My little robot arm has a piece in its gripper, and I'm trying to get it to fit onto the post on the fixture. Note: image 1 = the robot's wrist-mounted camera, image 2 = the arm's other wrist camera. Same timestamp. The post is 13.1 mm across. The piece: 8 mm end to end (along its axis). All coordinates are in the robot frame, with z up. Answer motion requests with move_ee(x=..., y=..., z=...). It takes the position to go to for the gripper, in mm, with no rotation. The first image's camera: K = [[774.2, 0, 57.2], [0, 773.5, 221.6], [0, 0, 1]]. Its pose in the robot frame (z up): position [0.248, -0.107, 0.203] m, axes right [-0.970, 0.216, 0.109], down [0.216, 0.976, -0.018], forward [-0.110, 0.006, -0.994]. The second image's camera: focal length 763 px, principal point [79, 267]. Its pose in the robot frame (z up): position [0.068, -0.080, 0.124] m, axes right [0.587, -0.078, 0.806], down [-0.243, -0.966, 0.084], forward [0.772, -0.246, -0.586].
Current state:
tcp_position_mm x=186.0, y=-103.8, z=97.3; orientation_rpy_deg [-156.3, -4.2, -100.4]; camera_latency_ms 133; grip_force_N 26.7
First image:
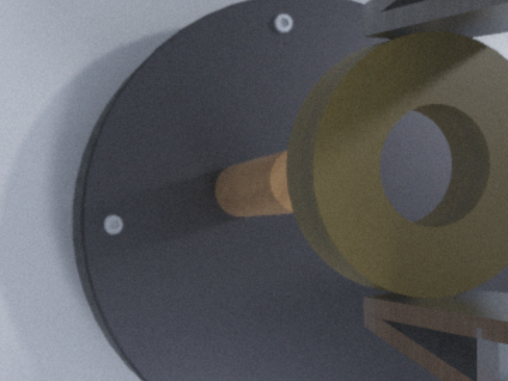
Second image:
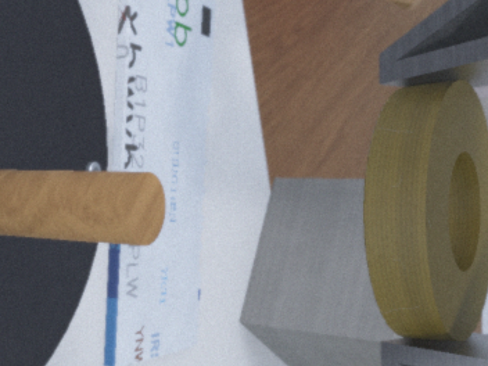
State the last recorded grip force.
26.7 N

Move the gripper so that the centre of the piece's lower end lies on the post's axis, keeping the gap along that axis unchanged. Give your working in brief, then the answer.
Now at x=186.0, y=-103.8, z=97.3
Move by x=-3.7, y=-0.4, z=0.0
x: 186.0 - 3.7 = 182.3
y: -103.8 - 0.4 = -104.2
z: 97.3 + 0.0 = 97.3
Final answer: move_ee(x=182.3, y=-104.2, z=97.3)
